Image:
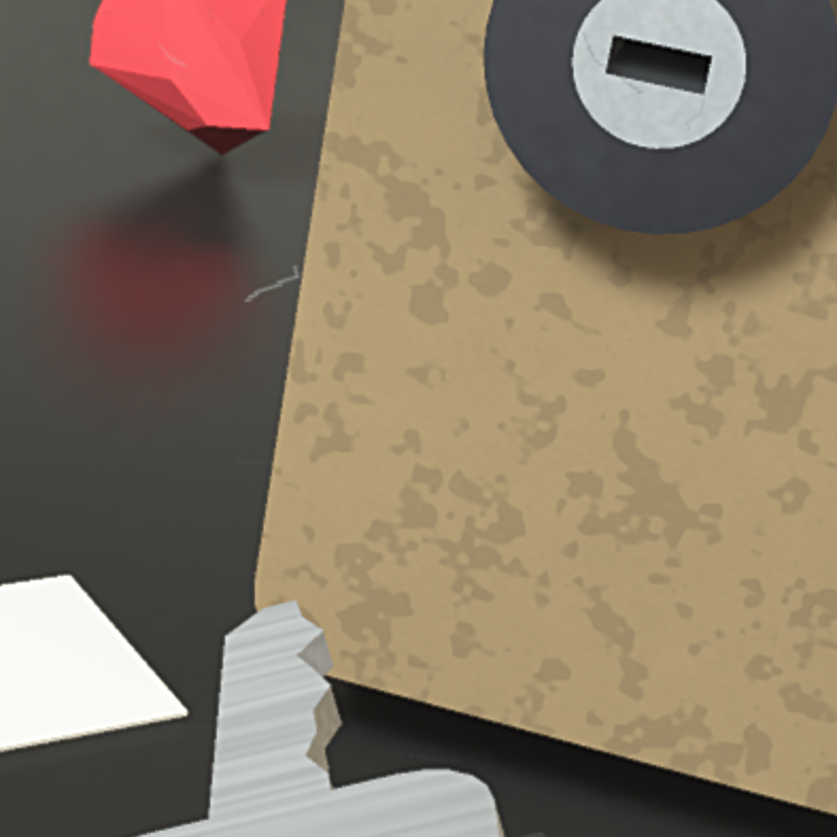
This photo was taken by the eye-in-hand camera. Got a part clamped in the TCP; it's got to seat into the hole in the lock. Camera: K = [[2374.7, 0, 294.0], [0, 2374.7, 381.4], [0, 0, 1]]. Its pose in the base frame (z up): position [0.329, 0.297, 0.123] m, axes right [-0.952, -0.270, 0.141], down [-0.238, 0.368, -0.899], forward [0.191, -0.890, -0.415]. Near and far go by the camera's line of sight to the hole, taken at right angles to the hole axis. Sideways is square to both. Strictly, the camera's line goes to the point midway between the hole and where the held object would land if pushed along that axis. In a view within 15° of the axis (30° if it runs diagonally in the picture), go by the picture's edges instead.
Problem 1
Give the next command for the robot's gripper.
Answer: Tilt the part's back end 12 degrees left and 10 degrees to the far side, pivoting on its tip. Twist it 24 degrees clockwise, as seen from its back end. Shift the part 3 mm right and 33 mm to the near side. Then slide it straight in.
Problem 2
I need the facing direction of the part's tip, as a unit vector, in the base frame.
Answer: [0.25, -0.96, -0.10]
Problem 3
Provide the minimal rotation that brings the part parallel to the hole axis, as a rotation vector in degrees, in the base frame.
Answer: [-6, 0, -14]
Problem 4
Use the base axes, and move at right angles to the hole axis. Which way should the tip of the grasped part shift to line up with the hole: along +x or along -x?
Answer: -x
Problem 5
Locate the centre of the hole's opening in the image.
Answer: (658, 64)
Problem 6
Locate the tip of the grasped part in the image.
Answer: (285, 621)
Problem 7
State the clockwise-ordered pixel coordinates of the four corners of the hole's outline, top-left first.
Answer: (613, 34), (712, 55), (704, 95), (605, 73)
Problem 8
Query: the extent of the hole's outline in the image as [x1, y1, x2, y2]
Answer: [605, 34, 712, 95]
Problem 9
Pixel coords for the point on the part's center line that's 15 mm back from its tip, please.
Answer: (281, 726)
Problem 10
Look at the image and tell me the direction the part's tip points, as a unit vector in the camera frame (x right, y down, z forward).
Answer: [0.01, -0.33, 0.95]
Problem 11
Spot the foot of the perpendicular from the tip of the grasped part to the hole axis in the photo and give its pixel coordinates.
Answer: (560, 248)
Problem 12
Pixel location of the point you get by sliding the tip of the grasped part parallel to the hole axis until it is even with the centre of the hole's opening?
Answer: (430, 377)
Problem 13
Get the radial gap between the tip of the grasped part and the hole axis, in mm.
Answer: 33
